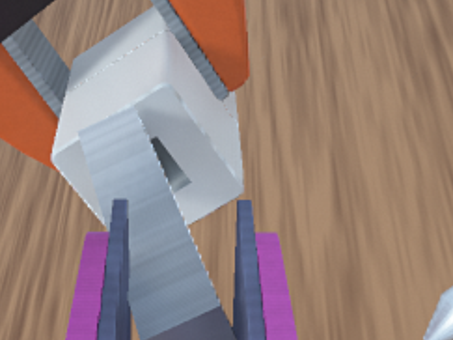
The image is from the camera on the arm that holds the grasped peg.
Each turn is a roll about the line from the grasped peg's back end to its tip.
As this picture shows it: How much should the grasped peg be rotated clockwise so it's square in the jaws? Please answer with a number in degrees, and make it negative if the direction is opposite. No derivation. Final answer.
22
